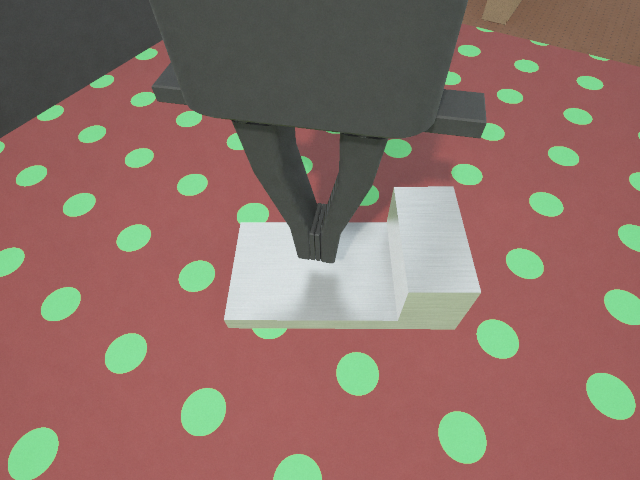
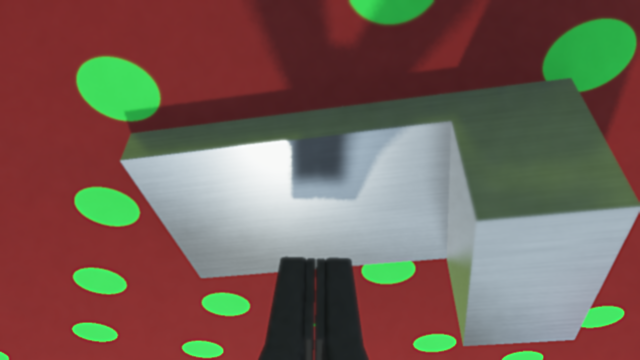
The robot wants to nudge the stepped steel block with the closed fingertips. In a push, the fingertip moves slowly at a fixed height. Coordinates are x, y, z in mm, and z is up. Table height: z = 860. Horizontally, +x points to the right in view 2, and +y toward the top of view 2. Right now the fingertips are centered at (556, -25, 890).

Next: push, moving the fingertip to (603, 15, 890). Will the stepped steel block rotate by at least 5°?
Yes
